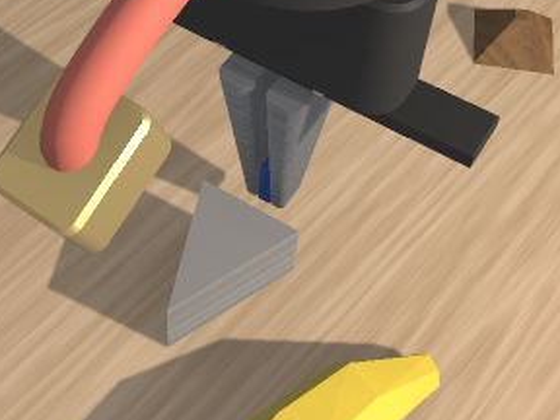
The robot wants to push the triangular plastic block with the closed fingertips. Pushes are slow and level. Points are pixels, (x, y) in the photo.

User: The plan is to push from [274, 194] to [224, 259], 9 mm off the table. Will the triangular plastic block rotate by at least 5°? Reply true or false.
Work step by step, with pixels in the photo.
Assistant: In the photo, it goes mostly down.
The center of mass is at [222, 258].
The push's line passes through the center of mass.
Pushing down, through the center of mass, slides it with almost no turn.
Answer: false
